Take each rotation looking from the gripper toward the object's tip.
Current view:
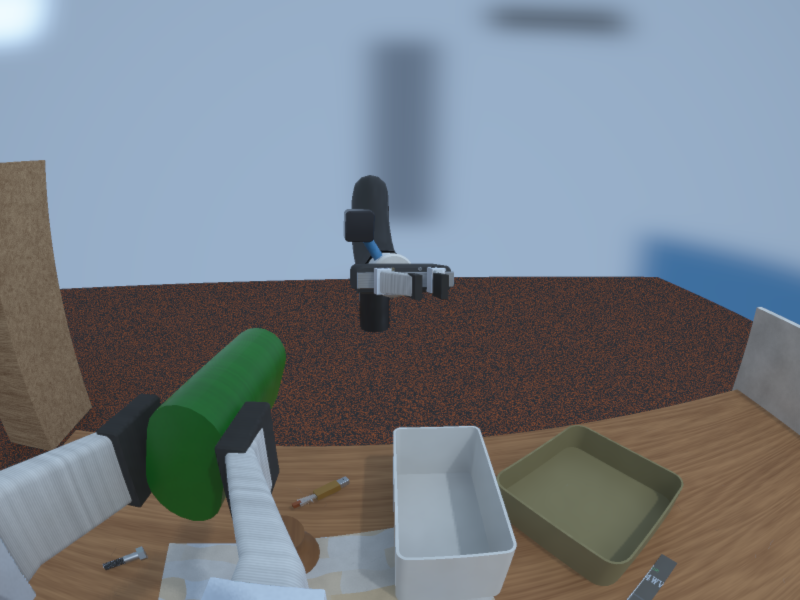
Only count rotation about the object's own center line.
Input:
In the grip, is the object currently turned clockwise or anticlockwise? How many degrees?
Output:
18.4° clockwise
